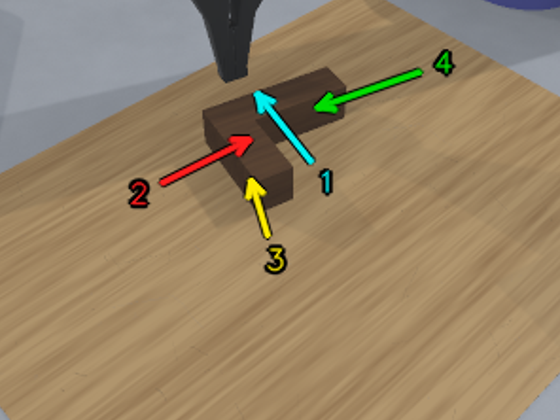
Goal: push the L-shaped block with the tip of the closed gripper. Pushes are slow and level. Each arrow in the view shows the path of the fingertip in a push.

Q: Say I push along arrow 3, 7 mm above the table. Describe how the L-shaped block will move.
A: It slides, and turns clockwise by about 5° (seen from above).
